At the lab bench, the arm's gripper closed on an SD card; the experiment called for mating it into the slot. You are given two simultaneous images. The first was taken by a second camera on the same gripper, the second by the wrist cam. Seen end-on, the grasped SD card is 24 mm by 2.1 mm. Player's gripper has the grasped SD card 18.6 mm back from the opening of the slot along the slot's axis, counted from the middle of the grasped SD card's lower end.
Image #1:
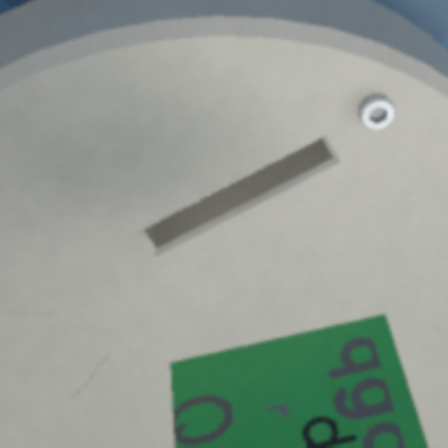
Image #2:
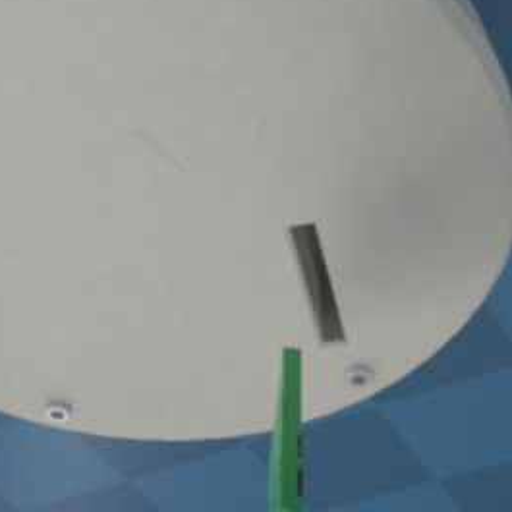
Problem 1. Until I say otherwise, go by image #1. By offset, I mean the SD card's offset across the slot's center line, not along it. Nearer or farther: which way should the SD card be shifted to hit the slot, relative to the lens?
Nearer
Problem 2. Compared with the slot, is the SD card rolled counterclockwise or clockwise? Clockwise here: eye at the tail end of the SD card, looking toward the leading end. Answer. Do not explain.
Clockwise
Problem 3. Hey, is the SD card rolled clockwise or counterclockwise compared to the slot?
Clockwise
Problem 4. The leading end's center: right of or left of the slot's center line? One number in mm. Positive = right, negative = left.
0.9
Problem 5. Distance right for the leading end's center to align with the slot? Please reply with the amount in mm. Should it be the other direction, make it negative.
-0.9
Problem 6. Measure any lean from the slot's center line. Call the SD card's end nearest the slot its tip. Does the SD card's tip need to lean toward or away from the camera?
It needs to lean away from the camera.
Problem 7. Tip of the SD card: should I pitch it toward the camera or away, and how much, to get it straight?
Away, 2°
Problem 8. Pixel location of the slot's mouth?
(239, 196)
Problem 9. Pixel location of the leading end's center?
(279, 343)
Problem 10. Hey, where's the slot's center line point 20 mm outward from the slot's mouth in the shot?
(265, 317)
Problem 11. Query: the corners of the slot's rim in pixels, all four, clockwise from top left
(143, 232), (323, 140), (334, 160), (156, 251)
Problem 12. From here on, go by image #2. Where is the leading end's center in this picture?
(284, 409)
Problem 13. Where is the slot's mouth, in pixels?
(319, 289)
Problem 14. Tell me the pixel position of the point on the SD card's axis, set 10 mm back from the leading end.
(283, 487)
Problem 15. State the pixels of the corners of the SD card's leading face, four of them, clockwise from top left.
(283, 345), (300, 347), (285, 465), (269, 464)
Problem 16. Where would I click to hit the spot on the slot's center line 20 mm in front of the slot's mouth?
(329, 417)
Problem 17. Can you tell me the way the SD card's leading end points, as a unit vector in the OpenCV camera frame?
[0.08, -0.51, 0.85]
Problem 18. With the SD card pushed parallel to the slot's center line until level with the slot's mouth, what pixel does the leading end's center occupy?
(281, 291)
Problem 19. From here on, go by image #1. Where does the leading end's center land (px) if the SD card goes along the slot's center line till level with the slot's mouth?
(253, 229)
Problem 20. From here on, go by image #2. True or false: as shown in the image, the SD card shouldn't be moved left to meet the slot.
True
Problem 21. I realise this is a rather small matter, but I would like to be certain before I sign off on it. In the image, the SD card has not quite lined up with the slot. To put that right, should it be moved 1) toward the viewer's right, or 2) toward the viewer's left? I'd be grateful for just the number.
1
